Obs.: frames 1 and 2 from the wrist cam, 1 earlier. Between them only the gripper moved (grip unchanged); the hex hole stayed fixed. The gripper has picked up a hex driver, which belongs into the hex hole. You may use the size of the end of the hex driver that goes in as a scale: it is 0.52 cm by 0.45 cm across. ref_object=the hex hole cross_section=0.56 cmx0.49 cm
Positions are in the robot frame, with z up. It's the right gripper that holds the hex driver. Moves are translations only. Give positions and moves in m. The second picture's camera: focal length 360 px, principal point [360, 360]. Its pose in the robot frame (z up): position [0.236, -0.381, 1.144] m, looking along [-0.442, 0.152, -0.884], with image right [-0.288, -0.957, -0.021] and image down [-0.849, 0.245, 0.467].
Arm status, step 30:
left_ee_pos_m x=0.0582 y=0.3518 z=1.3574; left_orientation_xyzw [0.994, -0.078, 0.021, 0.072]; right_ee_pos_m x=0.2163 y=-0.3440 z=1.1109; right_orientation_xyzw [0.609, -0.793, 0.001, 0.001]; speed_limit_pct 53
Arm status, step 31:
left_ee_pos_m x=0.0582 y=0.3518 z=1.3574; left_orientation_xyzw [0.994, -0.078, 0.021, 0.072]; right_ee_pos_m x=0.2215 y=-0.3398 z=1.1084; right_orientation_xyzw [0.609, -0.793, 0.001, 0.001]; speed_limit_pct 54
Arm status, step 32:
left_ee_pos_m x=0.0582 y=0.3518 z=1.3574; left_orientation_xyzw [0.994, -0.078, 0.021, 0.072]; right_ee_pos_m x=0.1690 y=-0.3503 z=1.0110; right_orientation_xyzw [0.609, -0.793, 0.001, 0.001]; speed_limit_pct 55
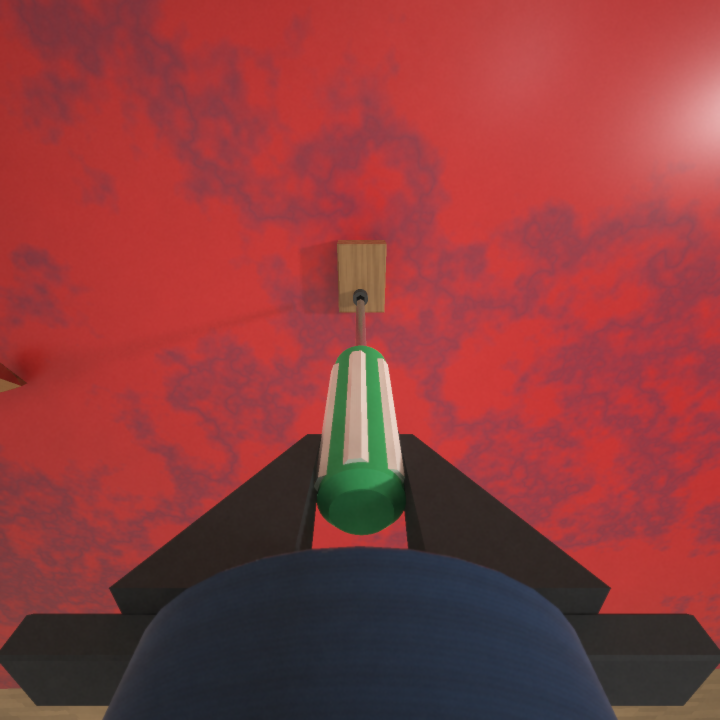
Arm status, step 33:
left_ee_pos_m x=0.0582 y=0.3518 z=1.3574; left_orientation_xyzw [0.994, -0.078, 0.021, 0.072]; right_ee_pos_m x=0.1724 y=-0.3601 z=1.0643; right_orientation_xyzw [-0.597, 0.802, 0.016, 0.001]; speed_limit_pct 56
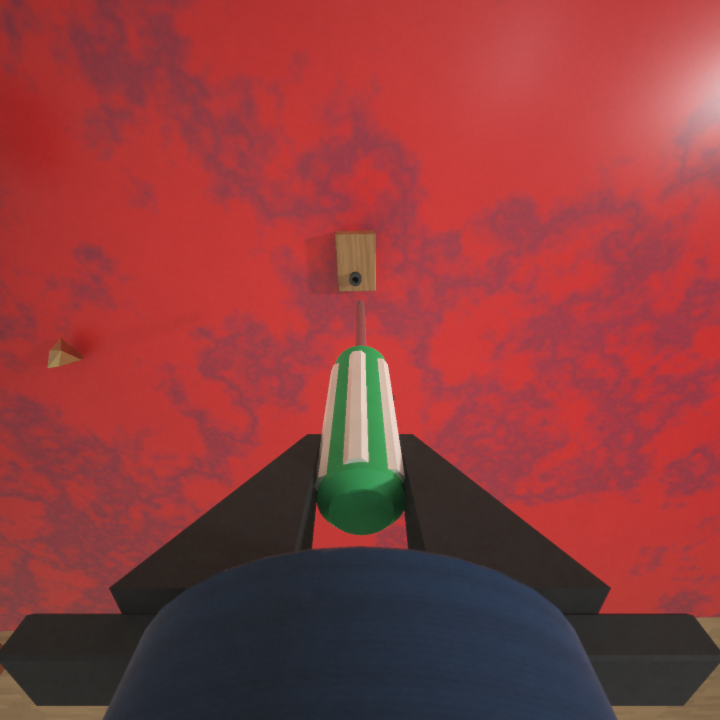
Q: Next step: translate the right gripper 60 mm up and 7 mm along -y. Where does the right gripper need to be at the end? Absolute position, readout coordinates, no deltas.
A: x=0.1724 y=-0.3671 z=1.1243

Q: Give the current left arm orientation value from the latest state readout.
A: [0.994, -0.078, 0.021, 0.072]
